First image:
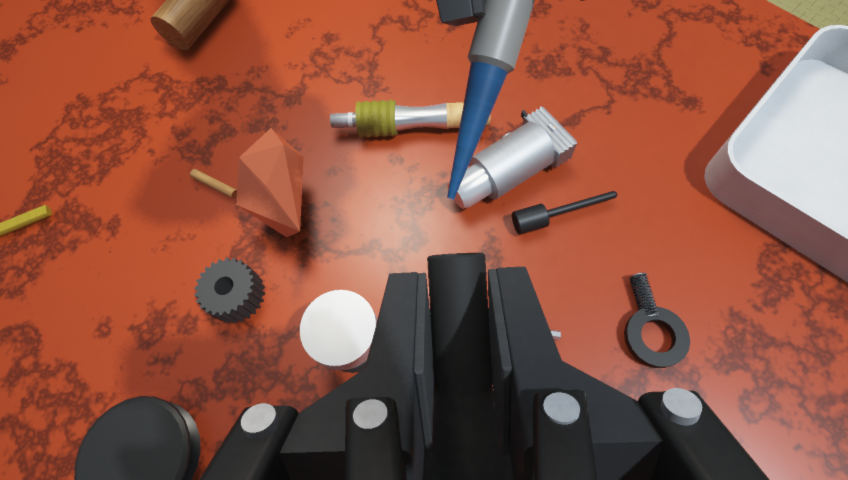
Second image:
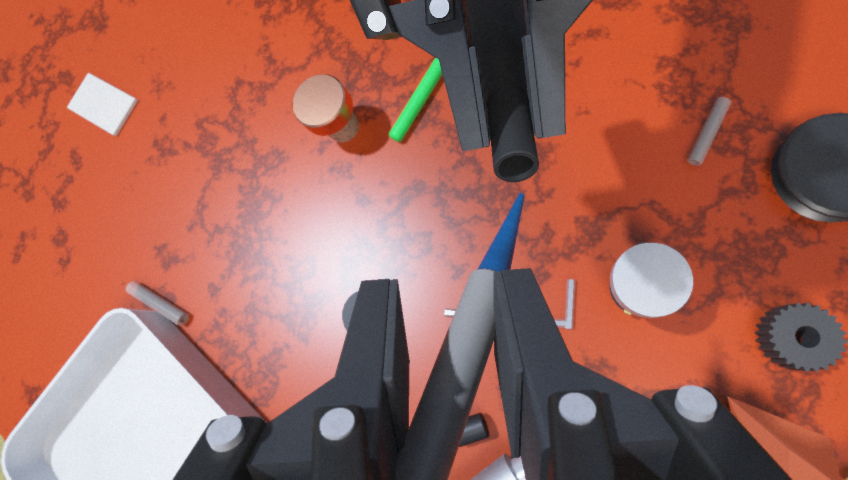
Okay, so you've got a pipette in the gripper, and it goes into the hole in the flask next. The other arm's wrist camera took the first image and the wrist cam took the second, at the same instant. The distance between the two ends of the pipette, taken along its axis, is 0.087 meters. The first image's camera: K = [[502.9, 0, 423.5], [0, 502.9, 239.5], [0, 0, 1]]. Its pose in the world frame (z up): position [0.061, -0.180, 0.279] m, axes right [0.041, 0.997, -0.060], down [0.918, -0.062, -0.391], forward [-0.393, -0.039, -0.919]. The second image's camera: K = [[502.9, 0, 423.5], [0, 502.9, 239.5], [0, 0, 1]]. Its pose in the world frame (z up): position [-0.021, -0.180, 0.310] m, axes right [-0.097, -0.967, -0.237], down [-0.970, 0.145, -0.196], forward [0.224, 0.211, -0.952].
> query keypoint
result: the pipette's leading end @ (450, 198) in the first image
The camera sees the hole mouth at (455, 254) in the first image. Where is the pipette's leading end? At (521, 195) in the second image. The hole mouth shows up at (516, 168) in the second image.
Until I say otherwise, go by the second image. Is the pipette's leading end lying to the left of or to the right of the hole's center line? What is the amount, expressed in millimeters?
0 mm
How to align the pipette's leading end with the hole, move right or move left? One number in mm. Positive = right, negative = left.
0
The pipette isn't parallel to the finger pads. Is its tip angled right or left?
Right
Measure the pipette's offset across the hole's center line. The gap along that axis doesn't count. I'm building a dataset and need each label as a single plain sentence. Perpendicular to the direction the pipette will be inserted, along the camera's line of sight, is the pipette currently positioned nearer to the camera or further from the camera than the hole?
It is positioned nearer to the camera.
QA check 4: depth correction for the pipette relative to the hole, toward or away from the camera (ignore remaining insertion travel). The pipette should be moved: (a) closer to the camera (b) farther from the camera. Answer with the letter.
b
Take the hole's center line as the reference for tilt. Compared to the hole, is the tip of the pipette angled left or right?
Right.
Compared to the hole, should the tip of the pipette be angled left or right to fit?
Left.
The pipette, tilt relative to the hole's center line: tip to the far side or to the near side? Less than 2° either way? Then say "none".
Far side
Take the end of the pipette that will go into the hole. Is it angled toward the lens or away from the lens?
Away from the lens
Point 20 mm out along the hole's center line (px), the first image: (450, 155)
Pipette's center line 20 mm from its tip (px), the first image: (480, 98)
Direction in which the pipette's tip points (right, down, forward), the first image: [-0.28, 0.95, 0.13]
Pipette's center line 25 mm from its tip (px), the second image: (492, 276)
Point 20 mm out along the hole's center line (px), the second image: (524, 229)
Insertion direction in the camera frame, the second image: [0.01, -0.81, 0.59]
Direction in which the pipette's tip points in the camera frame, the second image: [0.36, -0.75, 0.56]
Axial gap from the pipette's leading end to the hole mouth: 11 mm
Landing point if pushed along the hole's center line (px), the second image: (517, 162)
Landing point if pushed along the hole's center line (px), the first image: (453, 254)
